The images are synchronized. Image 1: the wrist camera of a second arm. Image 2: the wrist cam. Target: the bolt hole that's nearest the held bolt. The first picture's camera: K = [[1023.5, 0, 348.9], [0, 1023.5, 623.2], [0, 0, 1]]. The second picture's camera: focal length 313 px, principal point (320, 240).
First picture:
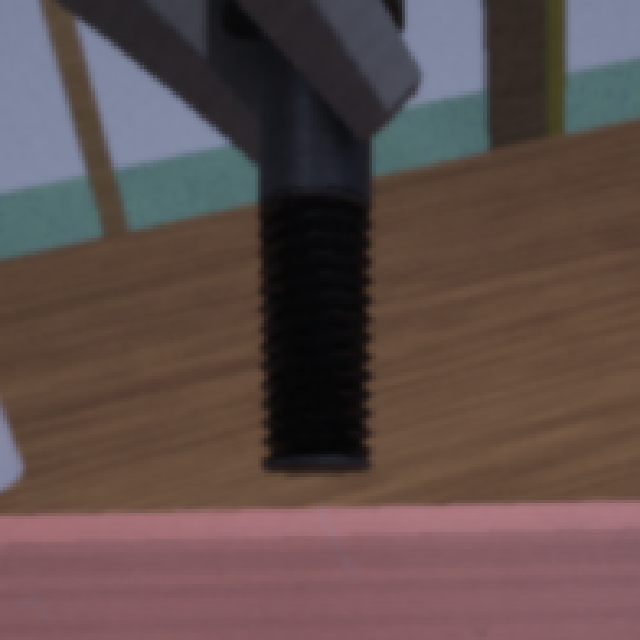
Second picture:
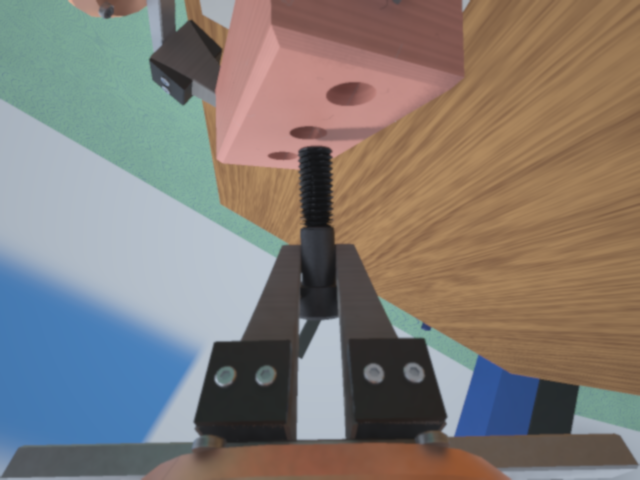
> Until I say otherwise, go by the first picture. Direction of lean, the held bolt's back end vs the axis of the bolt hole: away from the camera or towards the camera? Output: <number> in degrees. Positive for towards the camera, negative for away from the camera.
-1
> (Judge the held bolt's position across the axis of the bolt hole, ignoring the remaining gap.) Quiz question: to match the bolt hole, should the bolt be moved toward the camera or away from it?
Toward it
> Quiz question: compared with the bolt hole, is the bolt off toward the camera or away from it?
Away from it
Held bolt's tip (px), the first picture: (317, 470)
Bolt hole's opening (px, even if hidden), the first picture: (302, 516)
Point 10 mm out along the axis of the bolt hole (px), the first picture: (299, 416)
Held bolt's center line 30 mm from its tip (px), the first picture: (314, 174)
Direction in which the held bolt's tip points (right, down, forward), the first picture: [0.01, 1.00, 0.06]
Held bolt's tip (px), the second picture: (315, 150)
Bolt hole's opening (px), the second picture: (308, 133)
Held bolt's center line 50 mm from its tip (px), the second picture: (319, 299)
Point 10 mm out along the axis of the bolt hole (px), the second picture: (309, 163)
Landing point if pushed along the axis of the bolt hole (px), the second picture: (314, 135)
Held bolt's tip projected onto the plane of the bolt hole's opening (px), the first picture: (318, 517)
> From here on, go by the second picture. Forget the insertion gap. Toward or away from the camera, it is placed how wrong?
Too far away from the camera
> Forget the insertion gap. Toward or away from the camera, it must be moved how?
Toward the camera
